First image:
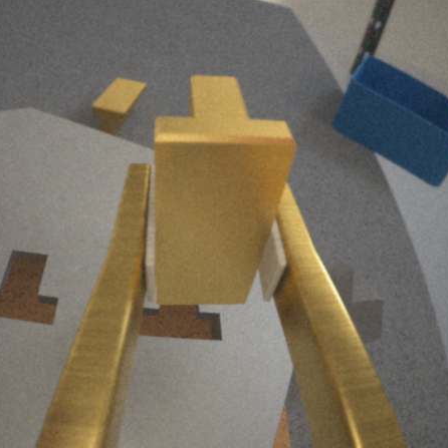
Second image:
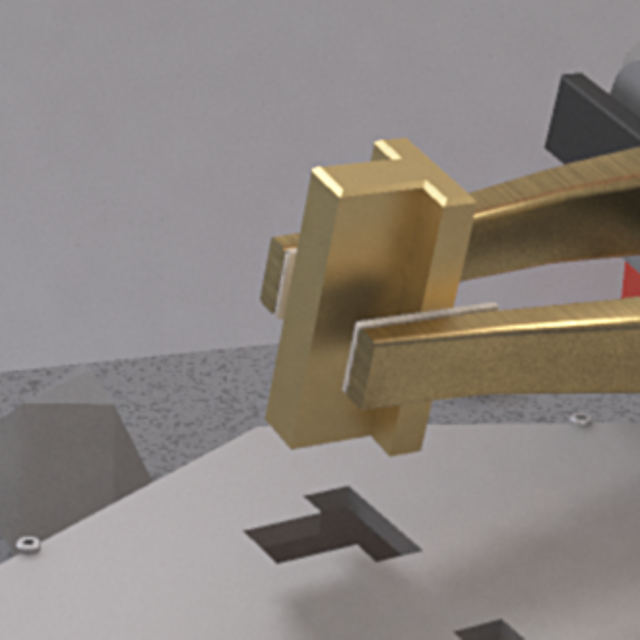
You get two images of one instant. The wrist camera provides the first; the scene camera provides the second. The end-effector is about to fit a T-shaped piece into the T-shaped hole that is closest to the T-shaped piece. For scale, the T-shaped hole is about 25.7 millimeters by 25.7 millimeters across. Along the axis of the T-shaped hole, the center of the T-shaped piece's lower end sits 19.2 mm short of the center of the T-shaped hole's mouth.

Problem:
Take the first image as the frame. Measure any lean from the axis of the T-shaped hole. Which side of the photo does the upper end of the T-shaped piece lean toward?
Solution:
The left.
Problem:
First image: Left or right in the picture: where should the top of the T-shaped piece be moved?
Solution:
Right
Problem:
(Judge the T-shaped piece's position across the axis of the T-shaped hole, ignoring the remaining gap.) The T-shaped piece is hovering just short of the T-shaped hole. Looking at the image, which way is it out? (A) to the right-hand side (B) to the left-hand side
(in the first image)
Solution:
A
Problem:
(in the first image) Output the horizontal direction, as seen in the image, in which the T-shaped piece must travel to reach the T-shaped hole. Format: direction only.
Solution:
left
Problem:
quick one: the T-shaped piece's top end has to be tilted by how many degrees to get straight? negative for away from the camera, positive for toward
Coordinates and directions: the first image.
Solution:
-5°
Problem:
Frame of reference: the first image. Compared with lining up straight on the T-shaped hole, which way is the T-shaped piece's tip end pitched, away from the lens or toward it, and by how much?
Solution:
Away from the lens, 5°
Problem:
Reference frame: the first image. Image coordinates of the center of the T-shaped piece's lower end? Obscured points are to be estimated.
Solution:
(198, 270)
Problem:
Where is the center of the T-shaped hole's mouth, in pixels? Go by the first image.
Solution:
(179, 301)
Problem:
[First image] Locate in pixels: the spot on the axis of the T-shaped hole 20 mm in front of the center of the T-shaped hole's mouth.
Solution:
(192, 262)
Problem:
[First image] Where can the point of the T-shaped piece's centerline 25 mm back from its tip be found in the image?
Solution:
(208, 205)
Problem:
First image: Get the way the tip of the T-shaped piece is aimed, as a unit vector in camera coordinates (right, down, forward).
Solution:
[-0.01, 0.70, 0.72]
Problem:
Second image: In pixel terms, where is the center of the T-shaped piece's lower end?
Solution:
(332, 428)
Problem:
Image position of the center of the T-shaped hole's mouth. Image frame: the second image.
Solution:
(323, 532)
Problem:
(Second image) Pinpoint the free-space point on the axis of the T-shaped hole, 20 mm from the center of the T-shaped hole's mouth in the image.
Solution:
(329, 431)
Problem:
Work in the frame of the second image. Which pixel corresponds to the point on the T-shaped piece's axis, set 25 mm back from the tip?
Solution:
(357, 306)
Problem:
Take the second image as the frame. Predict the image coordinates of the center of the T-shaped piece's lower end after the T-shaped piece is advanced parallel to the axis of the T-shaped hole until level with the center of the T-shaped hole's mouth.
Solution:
(326, 525)
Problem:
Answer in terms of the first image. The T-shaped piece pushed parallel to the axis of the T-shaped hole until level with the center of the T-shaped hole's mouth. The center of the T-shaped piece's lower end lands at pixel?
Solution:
(185, 307)
